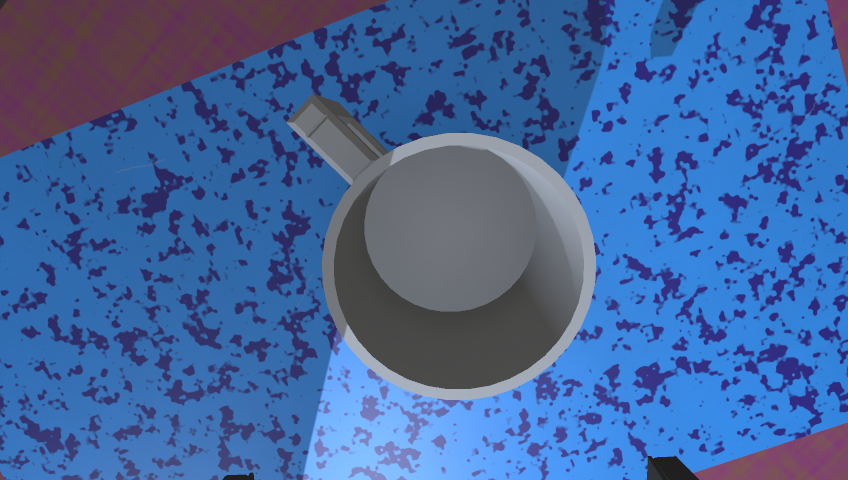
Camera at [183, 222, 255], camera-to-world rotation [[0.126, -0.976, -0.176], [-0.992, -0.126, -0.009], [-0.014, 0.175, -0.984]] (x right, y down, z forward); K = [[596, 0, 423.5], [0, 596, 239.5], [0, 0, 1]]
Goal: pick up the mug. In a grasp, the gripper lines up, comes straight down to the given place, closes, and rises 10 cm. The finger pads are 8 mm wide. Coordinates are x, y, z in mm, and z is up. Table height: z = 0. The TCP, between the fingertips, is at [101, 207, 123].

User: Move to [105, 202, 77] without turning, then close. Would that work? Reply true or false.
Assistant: false

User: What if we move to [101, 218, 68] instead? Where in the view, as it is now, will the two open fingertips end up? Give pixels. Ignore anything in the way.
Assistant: [272, 387] and [556, 375]

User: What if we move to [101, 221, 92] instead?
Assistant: [241, 421] and [565, 407]

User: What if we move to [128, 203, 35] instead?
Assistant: [338, 290] and [588, 277]

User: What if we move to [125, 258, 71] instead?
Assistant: [151, 308] and [445, 294]

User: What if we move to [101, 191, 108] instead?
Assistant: [332, 463] and [689, 448]

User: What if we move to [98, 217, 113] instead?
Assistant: [228, 471] and [592, 455]
